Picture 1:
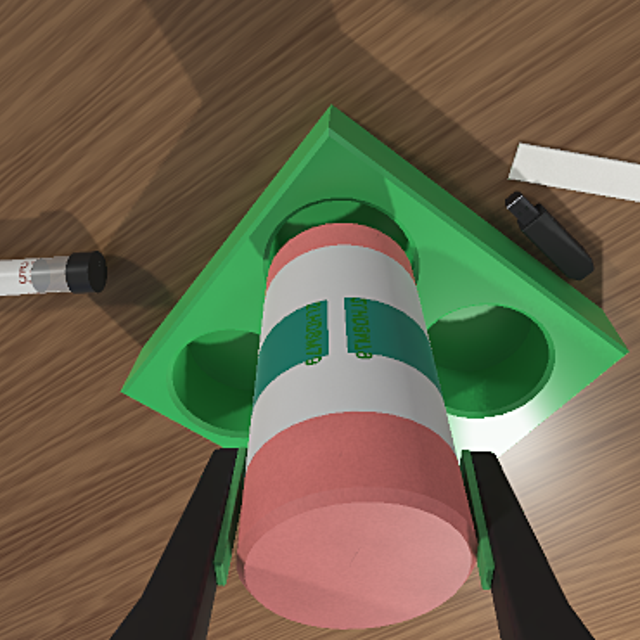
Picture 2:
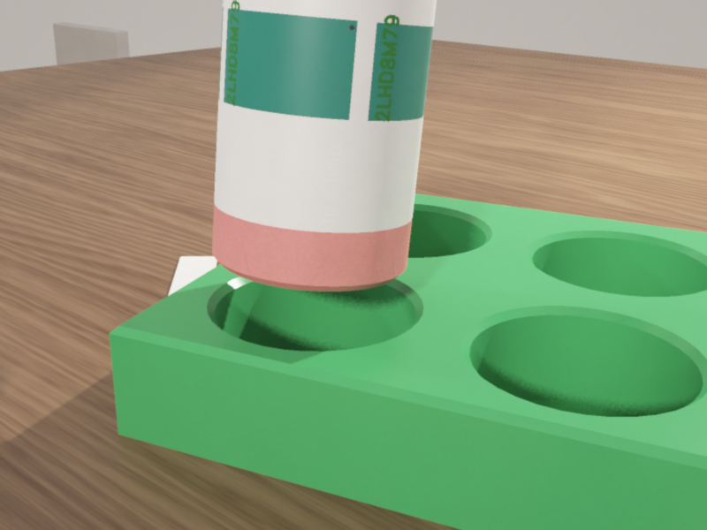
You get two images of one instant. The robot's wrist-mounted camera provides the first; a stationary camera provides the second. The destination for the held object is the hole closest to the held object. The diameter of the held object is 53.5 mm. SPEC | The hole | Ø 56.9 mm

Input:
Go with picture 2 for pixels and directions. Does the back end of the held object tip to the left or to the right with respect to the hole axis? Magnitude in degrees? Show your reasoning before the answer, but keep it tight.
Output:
Leading end at (309, 262)
50 mm back along its center line: (323, 79)
If it were straight, that would be at (309, 80)
The difference has a component of 14.1 px to the right
At about 3.88 px/mm, that's 14.1 / 3.88 = 3.6 mm
Its back end leans asin(3.6 / 50) = 4° that way, so its leading end points to the left
Final answer: 4 degrees right
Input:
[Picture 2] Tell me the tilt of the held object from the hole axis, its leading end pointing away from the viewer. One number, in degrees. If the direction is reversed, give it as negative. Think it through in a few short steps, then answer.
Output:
If it were straight, the held object would be seen about 69° from end-on
It's seen about 74° from end-on
Its back end leans 74 - 69 = 5° away from the viewer, so its leading end points toward the viewer
Final answer: -5
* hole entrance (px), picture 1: (341, 269)
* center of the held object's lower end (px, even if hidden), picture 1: (340, 282)
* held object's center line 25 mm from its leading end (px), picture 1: (343, 327)
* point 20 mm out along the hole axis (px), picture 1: (339, 297)
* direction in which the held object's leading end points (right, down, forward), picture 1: [-0.04, -0.52, 0.85]
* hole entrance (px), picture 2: (315, 302)
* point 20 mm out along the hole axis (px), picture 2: (316, 235)
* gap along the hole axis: 12.3 mm
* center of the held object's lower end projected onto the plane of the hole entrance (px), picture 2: (309, 303)
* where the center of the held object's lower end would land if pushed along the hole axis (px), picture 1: (341, 265)
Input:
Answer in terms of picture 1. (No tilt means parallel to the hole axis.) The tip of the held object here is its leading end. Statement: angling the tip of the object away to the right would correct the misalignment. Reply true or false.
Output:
true
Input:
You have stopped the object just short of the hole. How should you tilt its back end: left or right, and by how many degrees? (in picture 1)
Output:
Left, 4°
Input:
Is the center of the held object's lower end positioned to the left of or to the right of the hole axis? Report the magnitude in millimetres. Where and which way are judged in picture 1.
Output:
0.1 mm left
